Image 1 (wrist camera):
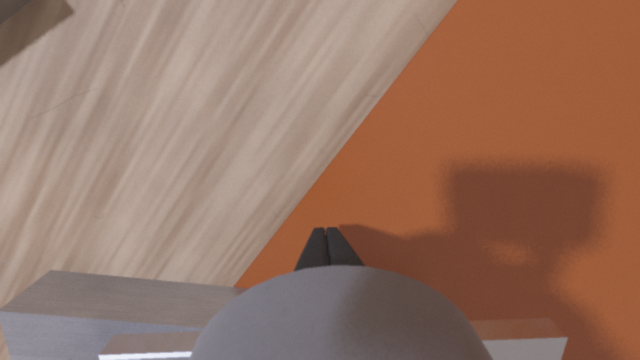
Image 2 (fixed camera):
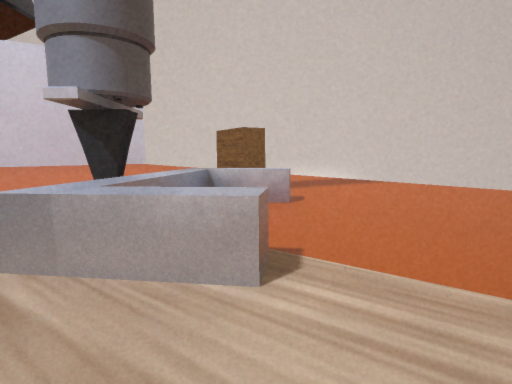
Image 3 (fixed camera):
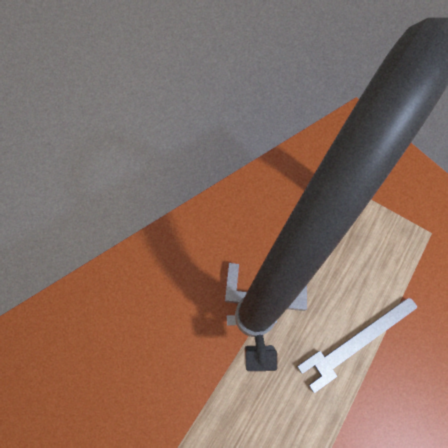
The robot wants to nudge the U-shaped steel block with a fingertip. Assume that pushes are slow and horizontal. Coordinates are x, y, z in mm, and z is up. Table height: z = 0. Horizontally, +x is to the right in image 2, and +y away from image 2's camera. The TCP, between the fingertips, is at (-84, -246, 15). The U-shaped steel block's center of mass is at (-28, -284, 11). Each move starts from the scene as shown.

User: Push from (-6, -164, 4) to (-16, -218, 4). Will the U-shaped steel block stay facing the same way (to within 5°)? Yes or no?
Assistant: Yes

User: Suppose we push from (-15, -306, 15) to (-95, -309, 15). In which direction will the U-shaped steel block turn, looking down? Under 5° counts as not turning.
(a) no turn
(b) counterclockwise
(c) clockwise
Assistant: c

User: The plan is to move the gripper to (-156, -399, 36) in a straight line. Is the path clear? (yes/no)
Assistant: yes

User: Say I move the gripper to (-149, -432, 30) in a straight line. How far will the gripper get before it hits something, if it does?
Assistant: All the way

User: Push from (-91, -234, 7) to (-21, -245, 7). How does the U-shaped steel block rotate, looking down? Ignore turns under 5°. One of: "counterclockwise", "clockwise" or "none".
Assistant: clockwise

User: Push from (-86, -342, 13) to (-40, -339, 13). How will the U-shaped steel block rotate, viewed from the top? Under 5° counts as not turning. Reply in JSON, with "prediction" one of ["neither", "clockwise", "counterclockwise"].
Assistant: {"prediction": "counterclockwise"}

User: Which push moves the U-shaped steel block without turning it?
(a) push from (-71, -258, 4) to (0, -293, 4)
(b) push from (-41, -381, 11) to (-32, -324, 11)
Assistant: (b)

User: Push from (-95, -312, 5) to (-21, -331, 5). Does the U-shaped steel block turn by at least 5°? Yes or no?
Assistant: Yes

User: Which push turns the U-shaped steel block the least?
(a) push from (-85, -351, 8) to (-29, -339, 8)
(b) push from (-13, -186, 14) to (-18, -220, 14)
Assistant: (b)

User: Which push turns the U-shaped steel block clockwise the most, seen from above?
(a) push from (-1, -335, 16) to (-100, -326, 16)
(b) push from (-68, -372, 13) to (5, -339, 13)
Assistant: (a)

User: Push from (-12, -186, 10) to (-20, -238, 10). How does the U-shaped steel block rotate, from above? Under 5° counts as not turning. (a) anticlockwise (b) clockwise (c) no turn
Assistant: c

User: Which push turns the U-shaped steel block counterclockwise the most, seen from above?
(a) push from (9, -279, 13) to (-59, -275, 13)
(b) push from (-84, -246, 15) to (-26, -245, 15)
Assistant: (a)

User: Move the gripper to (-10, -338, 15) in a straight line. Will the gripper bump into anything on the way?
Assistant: Yes
